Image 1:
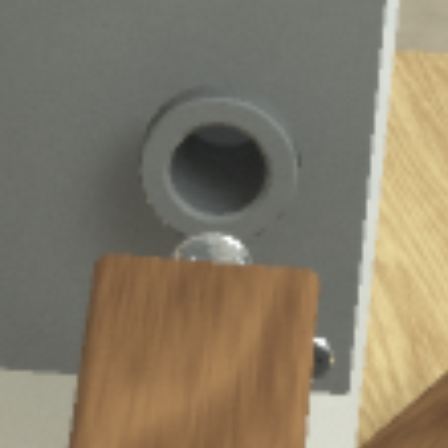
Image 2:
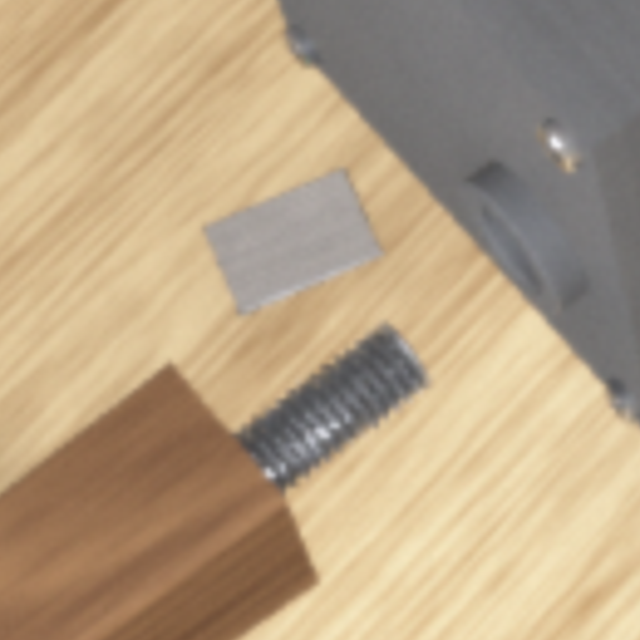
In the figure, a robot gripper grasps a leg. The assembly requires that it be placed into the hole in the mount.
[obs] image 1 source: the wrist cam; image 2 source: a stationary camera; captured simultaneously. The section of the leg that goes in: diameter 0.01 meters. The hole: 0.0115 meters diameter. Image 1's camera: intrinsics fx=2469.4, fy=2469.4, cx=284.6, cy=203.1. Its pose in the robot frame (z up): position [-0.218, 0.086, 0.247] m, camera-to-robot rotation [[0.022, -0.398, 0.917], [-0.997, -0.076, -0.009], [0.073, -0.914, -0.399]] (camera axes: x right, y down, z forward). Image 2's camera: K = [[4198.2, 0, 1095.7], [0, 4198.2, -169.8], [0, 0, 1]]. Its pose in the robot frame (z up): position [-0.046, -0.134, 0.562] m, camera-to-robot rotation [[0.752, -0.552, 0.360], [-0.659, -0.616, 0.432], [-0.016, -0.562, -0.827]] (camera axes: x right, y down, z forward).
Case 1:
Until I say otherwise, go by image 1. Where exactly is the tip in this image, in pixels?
(211, 270)
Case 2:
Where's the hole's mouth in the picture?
(217, 173)
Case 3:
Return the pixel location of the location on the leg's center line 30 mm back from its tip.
(197, 394)
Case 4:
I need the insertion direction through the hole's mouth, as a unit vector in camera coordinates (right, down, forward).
[0.02, -0.40, 0.92]
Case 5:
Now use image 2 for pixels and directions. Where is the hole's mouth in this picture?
(507, 249)
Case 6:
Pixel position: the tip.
(407, 353)
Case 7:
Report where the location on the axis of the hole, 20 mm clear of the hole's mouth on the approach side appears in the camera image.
(367, 352)
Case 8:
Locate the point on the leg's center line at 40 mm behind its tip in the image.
(118, 566)
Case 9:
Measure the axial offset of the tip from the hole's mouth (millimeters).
16 mm
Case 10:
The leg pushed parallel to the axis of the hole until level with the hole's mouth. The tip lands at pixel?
(515, 274)
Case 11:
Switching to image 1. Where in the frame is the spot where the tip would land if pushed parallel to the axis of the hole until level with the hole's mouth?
(218, 215)
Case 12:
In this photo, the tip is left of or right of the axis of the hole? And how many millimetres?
Right, 1 mm
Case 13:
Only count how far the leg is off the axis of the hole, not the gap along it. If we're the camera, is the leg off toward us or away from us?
away from us
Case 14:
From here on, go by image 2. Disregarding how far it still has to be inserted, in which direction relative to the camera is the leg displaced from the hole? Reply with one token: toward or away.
away
